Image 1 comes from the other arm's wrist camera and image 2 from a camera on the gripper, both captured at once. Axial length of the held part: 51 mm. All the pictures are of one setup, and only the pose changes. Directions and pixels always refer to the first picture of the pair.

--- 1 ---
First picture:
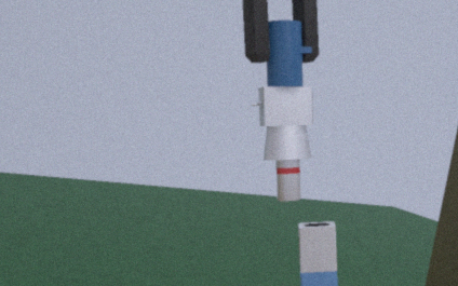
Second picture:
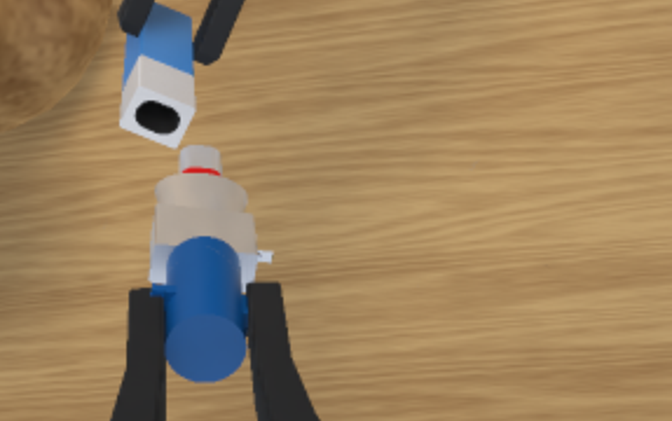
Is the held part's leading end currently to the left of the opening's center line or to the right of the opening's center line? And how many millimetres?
left, 7.7 mm
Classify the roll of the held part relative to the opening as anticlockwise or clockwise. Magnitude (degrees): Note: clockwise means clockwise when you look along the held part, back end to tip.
anticlockwise, 17 deg
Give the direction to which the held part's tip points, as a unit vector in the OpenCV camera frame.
[0.03, 1.00, 0.06]

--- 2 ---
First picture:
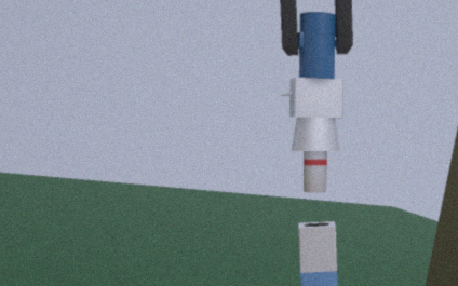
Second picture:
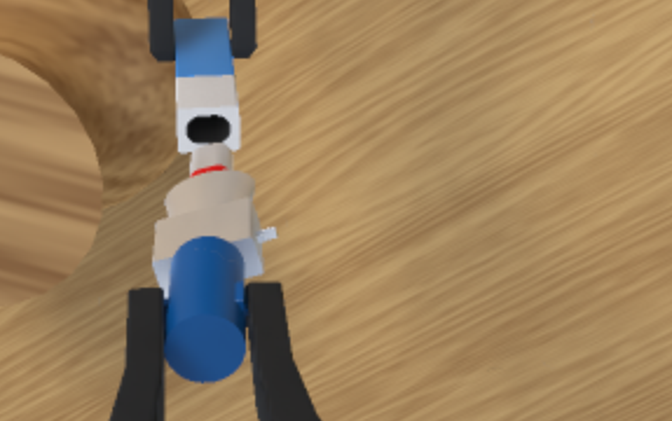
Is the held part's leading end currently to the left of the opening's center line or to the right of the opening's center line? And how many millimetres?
left, 0.2 mm
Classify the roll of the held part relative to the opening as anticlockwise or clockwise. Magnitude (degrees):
anticlockwise, 15 deg
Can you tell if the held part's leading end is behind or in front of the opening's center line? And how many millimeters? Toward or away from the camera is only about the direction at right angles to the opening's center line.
in front, 0.1 mm
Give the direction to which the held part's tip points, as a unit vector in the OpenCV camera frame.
[-0.02, 1.00, 0.05]

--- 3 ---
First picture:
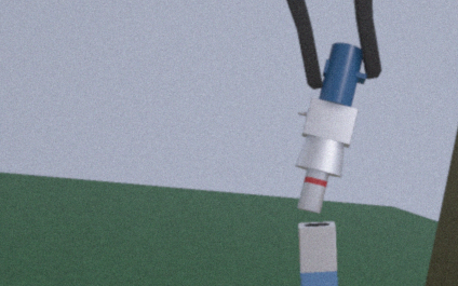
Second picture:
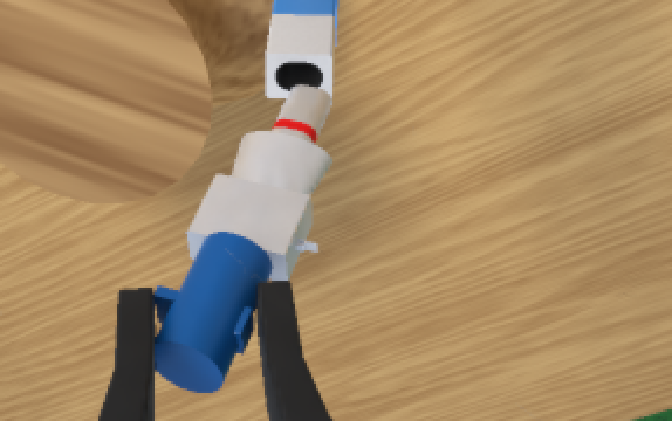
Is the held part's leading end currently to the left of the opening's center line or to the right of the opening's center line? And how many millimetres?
left, 2.2 mm
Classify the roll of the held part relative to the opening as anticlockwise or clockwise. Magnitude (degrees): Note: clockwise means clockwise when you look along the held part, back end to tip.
0 deg
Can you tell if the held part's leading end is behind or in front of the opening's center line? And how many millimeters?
behind, 1.0 mm
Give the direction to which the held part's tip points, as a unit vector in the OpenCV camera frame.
[-0.23, 0.96, -0.18]

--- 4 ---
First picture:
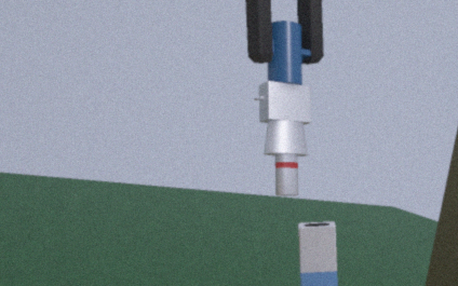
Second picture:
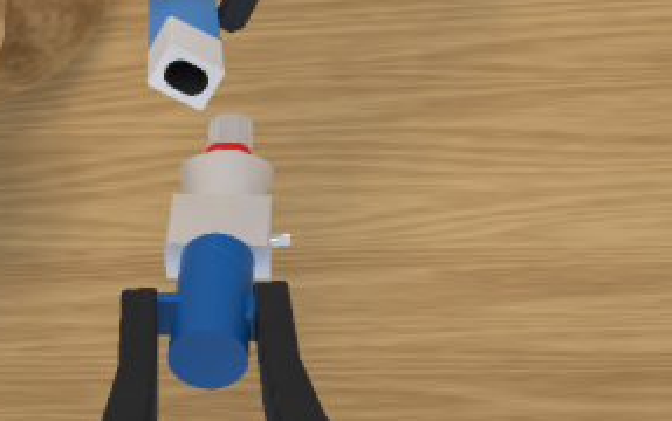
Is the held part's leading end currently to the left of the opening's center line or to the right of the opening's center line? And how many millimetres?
left, 8.3 mm
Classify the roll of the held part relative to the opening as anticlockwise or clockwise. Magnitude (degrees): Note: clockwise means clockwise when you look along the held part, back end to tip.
anticlockwise, 31 deg
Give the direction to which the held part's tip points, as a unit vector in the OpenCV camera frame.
[0.03, 0.99, -0.13]

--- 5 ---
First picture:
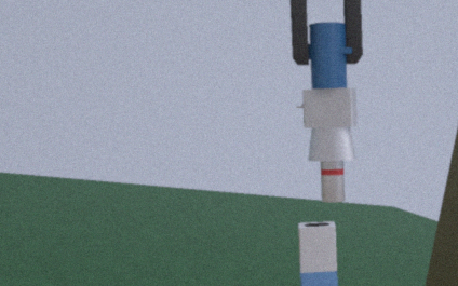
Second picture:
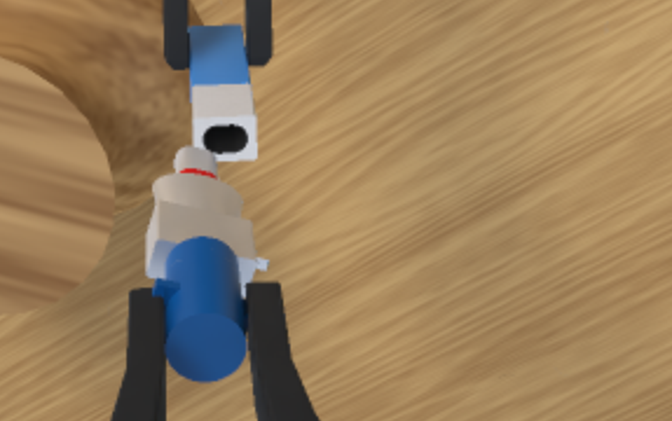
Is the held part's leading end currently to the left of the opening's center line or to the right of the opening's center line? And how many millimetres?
right, 5.1 mm
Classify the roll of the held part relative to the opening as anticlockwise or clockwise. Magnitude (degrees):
clockwise, 17 deg
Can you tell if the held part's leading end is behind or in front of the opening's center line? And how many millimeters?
behind, 0.2 mm
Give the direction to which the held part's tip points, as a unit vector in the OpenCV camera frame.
[0.03, 1.00, 0.07]
